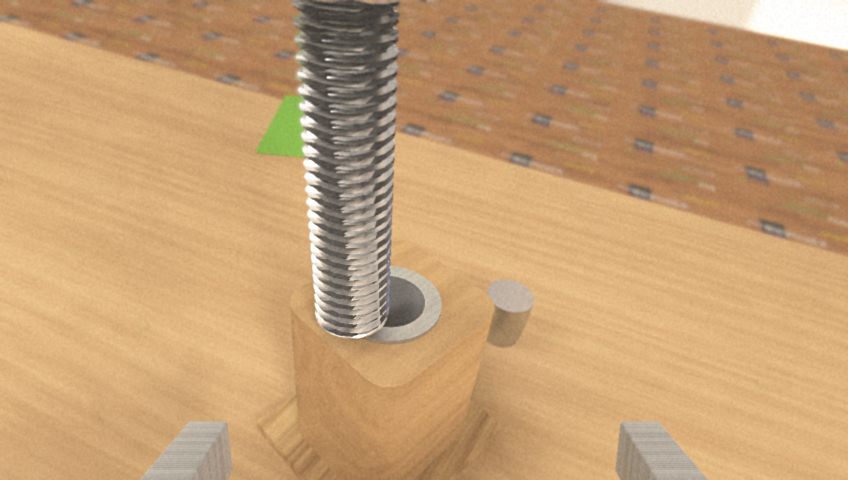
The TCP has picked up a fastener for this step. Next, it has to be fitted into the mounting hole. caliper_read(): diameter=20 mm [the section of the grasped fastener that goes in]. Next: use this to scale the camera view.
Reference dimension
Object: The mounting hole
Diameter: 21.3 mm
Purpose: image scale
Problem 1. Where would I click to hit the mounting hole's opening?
(388, 300)

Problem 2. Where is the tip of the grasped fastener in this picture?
(352, 314)

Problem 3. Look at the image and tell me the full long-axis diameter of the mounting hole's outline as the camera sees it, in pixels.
73 px

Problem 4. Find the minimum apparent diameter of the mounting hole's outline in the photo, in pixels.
51 px

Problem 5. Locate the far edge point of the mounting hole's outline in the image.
(389, 275)

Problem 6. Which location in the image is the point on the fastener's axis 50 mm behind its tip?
(349, 145)

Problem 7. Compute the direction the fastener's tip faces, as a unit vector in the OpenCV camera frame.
[-0.07, 0.81, 0.59]

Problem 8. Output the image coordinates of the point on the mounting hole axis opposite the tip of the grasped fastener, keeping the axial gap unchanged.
(389, 293)

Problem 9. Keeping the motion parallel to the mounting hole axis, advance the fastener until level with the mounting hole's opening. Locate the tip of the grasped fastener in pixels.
(352, 321)

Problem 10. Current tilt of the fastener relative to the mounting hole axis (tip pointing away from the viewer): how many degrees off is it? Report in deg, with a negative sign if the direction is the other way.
-1

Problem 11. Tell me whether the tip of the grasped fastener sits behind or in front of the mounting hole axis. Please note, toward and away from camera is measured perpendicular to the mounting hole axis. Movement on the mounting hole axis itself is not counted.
In front

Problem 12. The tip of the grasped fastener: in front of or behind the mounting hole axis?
In front

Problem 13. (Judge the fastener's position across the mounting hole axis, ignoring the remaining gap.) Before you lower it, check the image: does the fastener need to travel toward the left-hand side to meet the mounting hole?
No

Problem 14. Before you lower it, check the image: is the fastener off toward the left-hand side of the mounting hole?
Yes

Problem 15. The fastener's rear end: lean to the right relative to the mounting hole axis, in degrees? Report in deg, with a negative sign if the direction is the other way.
-2

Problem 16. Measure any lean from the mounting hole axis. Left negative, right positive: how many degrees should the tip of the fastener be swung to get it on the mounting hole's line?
-2°

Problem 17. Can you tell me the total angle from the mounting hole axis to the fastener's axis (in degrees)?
2°
